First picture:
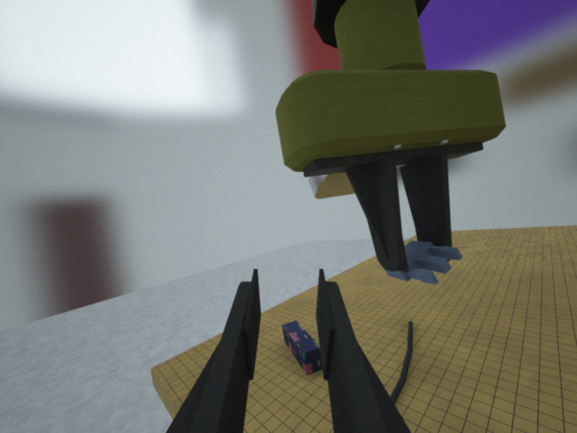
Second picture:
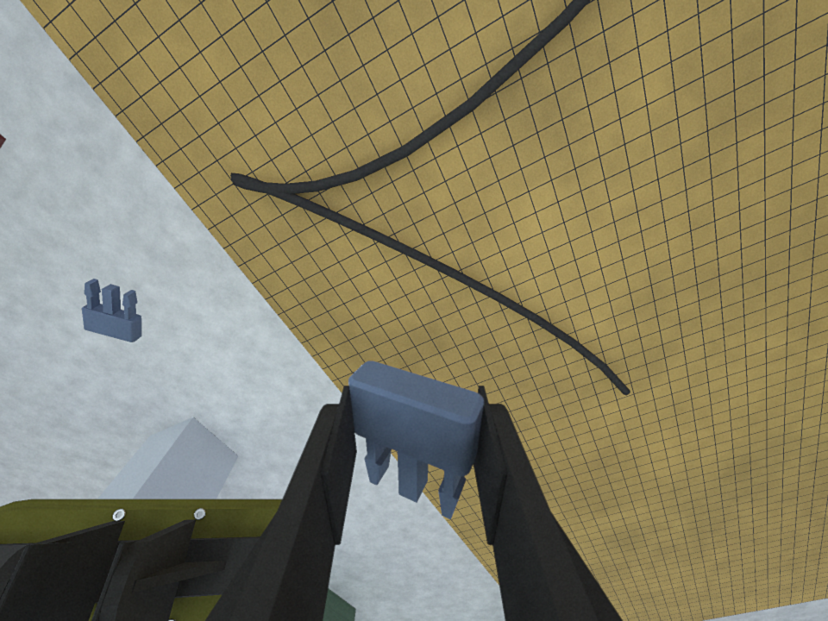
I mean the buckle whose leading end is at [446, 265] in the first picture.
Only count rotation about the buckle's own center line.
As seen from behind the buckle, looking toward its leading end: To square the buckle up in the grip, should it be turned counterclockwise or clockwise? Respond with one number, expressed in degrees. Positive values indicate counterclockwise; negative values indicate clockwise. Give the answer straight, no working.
+25.6
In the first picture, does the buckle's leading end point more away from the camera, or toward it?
toward
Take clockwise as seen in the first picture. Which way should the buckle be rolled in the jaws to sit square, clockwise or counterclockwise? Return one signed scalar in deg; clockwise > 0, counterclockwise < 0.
+25.6
